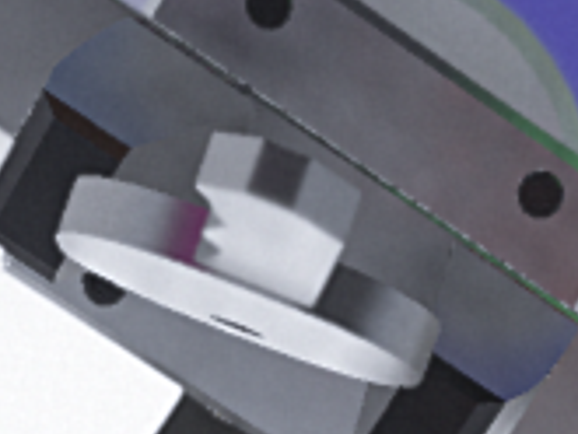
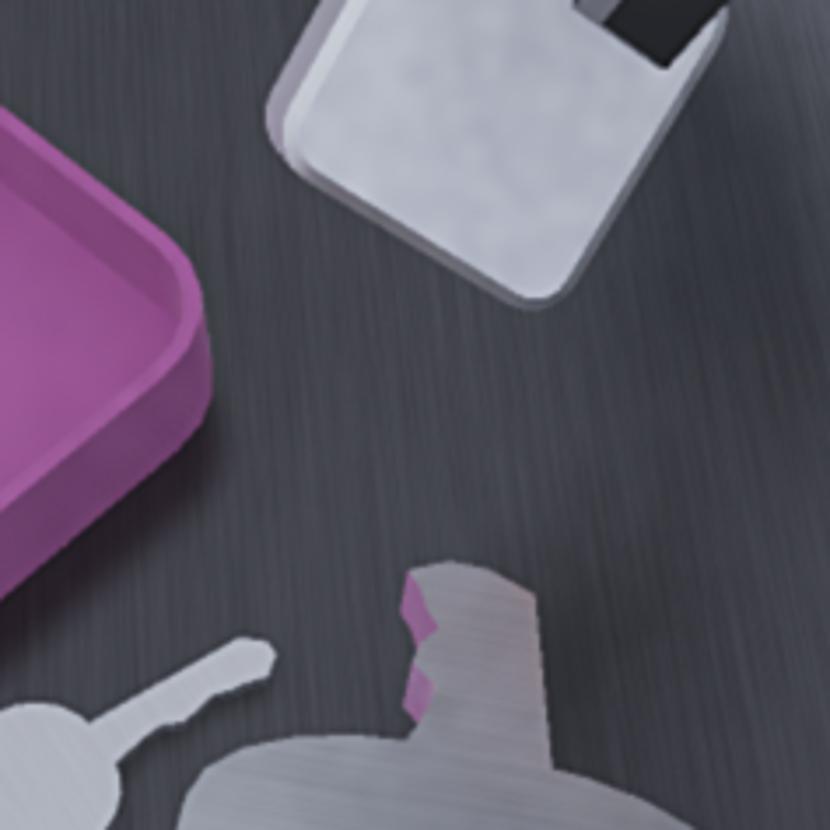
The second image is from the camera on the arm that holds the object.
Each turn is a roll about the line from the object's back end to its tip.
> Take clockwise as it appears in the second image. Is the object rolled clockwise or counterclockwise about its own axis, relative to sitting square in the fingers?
Clockwise

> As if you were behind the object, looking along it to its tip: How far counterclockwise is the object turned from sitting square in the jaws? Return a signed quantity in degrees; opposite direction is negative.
-12.3
